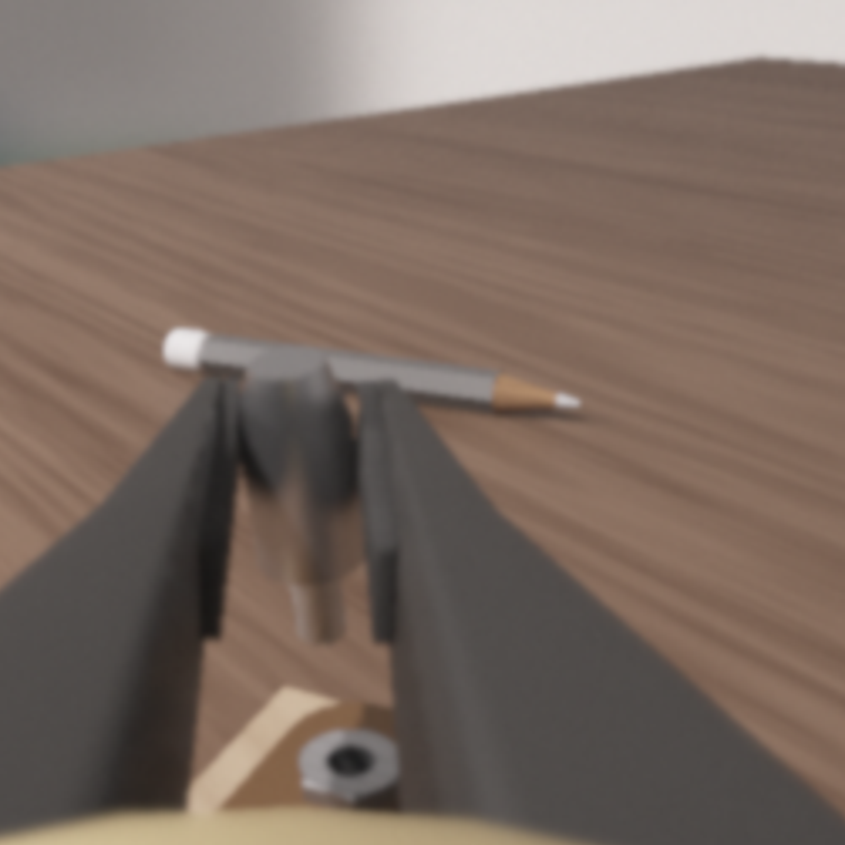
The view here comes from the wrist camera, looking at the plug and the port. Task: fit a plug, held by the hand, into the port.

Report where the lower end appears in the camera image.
(323, 636)

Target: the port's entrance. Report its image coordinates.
(350, 760)

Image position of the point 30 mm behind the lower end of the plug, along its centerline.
(291, 397)

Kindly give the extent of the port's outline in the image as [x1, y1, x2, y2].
[324, 744, 376, 777]

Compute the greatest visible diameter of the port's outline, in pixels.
51 px

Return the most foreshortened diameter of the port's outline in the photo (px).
32 px

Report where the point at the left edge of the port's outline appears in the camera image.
(324, 761)

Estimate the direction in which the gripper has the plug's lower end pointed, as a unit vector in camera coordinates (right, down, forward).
[0.12, 0.91, 0.40]

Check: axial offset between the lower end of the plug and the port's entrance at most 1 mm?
no

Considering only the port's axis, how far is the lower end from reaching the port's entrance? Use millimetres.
15.9 mm

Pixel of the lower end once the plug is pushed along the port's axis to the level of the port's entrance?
(328, 755)

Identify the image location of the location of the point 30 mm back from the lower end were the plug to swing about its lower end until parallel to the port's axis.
(313, 385)

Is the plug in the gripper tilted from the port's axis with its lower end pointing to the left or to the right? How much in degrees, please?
right, 4 degrees

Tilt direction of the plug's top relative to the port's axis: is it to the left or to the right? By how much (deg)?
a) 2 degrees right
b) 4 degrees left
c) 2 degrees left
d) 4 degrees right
b

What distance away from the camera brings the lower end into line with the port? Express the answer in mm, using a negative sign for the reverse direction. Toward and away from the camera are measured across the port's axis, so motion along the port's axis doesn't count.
-1.1

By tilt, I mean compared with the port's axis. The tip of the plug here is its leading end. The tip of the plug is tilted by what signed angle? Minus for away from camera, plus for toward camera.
-5°

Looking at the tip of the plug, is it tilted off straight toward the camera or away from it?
Away
